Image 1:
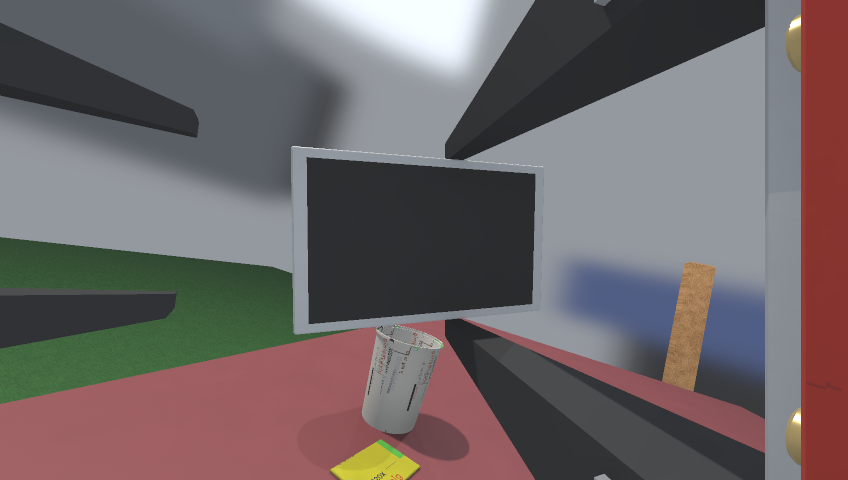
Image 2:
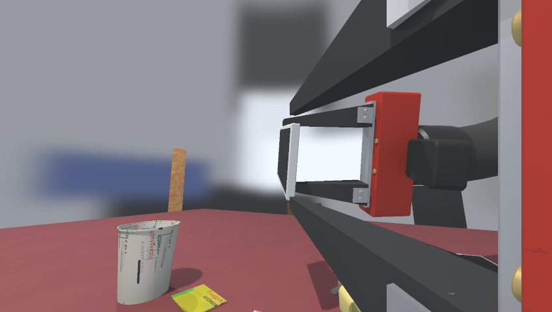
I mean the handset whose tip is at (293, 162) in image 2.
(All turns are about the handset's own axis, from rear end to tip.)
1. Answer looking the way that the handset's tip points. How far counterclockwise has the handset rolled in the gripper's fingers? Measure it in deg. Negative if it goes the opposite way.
3
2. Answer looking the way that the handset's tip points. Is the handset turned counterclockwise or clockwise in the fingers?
Counterclockwise
